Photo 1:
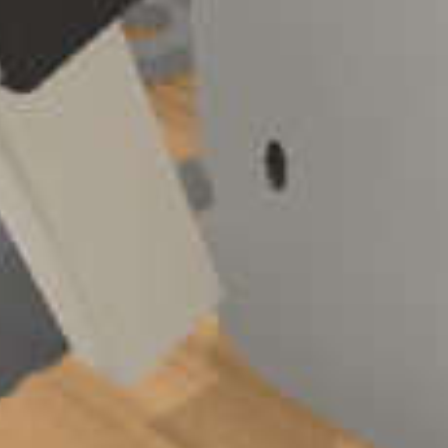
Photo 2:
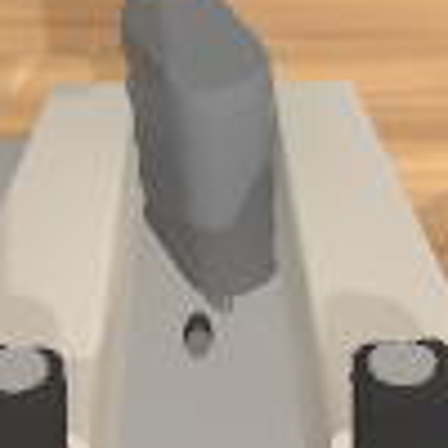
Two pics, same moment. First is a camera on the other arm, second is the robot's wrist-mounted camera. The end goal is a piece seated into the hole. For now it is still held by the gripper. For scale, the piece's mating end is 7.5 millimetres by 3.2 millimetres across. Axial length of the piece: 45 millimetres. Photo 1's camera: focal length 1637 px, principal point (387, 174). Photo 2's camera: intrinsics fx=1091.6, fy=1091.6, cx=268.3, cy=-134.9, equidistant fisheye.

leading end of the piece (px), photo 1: (201, 180)
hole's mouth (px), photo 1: (276, 165)
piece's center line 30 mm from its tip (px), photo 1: (34, 278)
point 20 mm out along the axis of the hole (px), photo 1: (171, 226)
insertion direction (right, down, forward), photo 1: [0.65, -0.41, 0.64]
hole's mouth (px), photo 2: (198, 334)
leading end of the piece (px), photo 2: (215, 294)
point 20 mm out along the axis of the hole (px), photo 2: (195, 241)
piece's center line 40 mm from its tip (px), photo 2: (194, 67)
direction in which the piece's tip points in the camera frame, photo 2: [0.02, 0.87, 0.50]
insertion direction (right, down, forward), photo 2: [-0.02, 0.88, 0.47]
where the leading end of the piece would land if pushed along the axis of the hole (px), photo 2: (216, 347)
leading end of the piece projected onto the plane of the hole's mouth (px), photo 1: (262, 145)

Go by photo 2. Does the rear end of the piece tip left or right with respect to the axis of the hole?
left

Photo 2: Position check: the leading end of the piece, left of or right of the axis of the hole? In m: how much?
right, 0.002 m

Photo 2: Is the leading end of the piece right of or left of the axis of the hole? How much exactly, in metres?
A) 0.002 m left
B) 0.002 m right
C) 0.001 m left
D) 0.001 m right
B

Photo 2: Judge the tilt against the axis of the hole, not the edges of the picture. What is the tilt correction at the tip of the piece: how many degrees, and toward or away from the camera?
2° toward the camera

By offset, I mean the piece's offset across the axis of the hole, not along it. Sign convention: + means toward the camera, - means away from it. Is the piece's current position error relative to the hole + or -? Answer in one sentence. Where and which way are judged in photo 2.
The error is +.

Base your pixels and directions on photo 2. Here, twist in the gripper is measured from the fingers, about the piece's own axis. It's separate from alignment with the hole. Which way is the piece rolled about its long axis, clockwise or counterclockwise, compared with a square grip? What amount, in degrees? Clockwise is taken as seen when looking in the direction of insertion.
counterclockwise, 27°

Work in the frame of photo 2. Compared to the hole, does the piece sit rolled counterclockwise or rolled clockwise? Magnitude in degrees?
counterclockwise, 28°

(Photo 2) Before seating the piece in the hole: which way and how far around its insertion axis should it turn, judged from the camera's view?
clockwise 28°
